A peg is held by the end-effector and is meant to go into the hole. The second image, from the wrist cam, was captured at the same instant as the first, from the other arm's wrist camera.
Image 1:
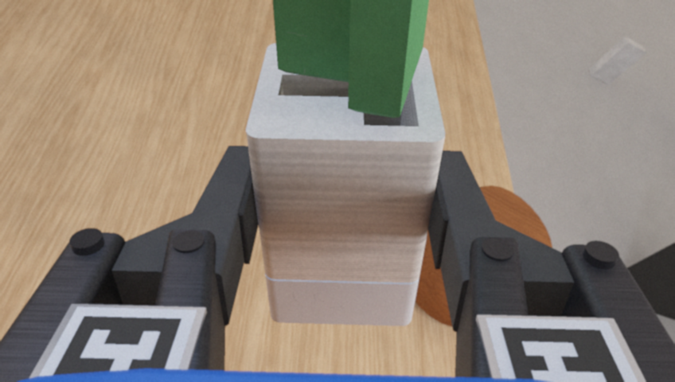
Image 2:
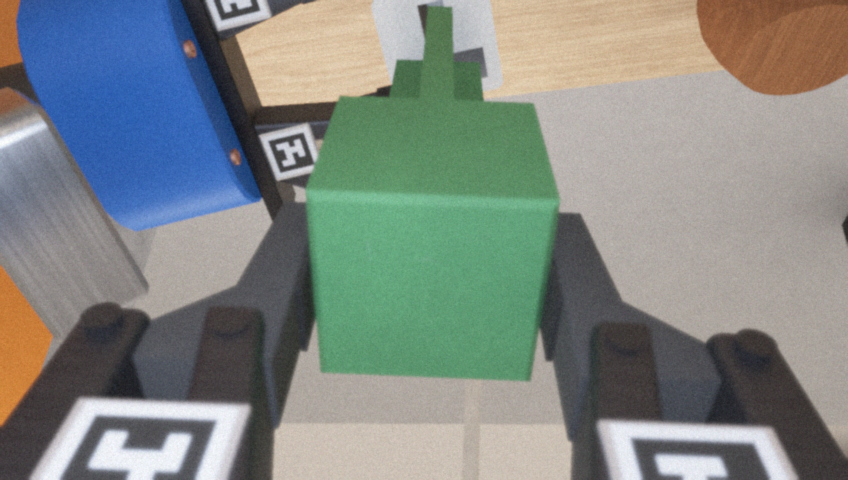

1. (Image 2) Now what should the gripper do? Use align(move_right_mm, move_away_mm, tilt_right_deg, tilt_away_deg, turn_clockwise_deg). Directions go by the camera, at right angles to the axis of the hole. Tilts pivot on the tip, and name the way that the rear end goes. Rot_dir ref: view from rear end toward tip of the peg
align(0.1, 0.0, 0, 0, -14)
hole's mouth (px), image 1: [346, 86]
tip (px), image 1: [346, 75]
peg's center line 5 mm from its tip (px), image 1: [347, 50]
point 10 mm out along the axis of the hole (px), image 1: [347, 35]
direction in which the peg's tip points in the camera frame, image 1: [-0.01, 0.74, 0.68]
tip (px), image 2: [438, 47]
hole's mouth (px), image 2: [438, 45]
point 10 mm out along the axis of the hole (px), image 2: [438, 56]
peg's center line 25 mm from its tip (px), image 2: [437, 78]
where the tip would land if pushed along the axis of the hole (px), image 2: [438, 45]
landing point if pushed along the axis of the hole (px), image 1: [346, 86]
